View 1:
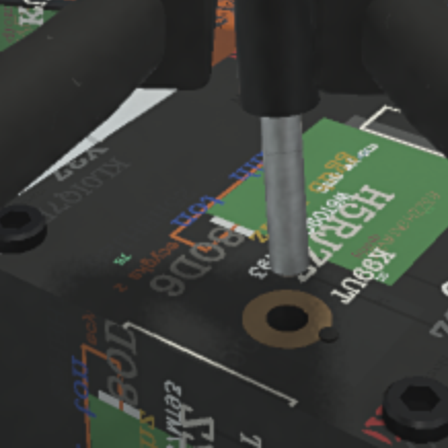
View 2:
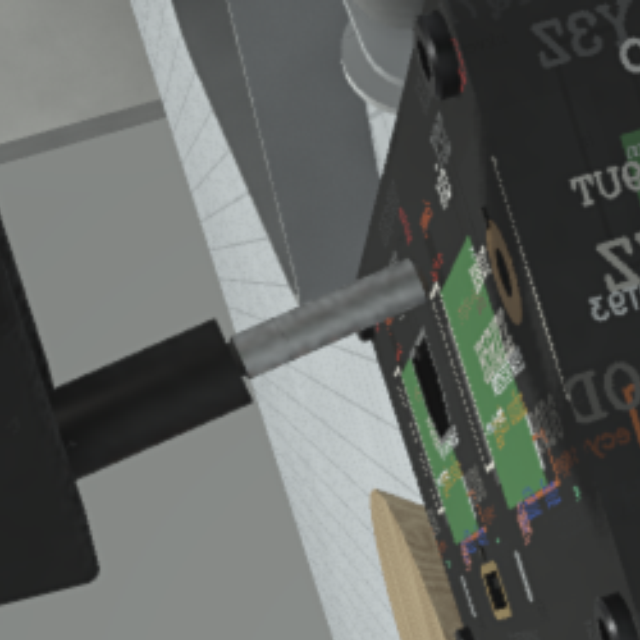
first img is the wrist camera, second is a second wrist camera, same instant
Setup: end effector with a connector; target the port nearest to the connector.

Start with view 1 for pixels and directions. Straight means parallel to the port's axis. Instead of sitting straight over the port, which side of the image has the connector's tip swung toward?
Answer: Right

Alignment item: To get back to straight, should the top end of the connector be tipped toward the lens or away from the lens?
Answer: The top end should be tipped 6.4° toward the lens.

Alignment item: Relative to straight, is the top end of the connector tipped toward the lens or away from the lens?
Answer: The top end is tipped 6.4° away from the lens.

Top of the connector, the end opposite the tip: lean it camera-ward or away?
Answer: Camera-ward

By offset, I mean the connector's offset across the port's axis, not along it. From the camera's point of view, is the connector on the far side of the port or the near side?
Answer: The near side

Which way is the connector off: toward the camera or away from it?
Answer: Toward the camera, 2.0 mm.

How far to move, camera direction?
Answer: 2.0 mm away from the camera.
